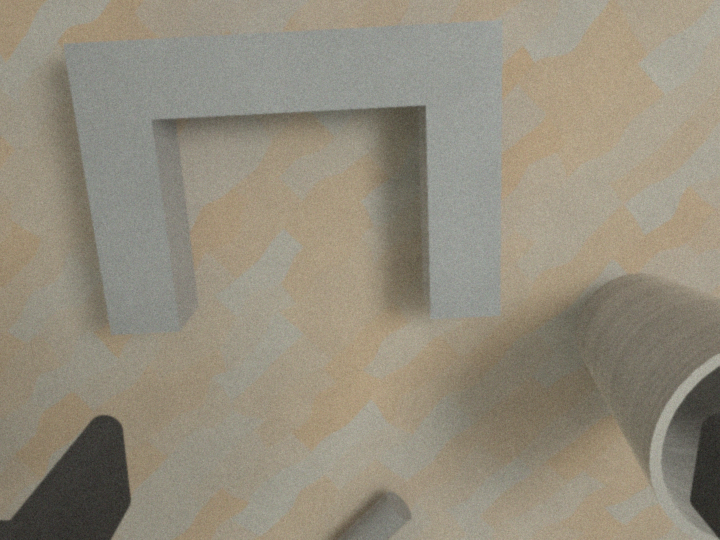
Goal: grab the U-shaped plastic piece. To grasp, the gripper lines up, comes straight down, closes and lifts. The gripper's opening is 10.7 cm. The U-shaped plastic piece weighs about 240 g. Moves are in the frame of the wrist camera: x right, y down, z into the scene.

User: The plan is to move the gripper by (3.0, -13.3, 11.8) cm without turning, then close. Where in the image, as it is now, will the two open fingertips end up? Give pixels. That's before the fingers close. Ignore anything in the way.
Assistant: (323, 12) and (609, 11)

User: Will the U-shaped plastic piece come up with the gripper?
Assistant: No.
